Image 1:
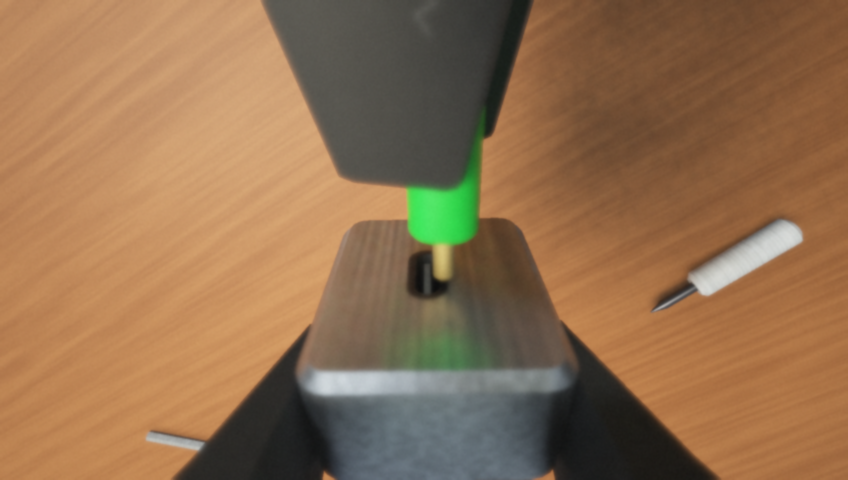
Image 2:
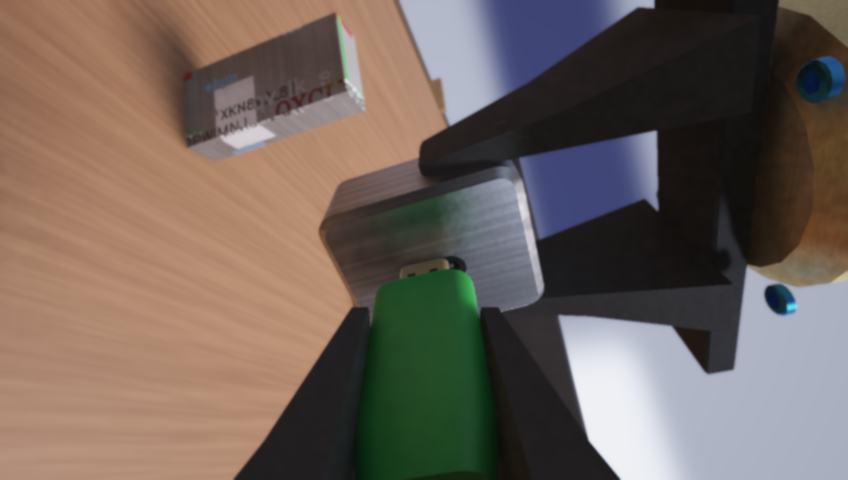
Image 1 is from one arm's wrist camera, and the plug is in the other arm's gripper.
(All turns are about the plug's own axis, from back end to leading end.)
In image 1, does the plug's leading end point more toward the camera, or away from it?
away
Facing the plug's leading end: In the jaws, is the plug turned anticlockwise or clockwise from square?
clockwise
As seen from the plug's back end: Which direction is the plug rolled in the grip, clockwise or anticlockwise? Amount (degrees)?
15 degrees anticlockwise
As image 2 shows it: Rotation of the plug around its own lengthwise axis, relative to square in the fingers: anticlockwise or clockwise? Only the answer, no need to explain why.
anticlockwise
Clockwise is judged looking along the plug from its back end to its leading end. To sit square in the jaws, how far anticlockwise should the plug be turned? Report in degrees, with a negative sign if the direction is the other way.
-15
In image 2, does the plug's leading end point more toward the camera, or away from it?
away
